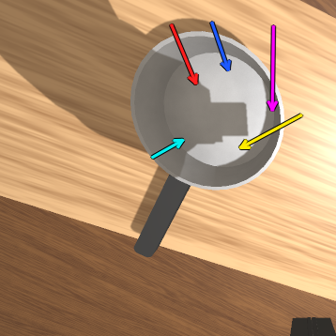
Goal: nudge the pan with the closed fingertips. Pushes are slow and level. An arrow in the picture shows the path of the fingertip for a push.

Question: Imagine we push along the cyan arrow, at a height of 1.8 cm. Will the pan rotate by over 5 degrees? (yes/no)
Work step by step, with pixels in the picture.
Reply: The push goes from (152, 157) to (182, 140).
In the picture, it goes mostly right.
The center of mass is at (213, 122).
The push's line passes through the center of mass.
Pushing right, through the center of mass, slides it with almost no turn.
Answer: no
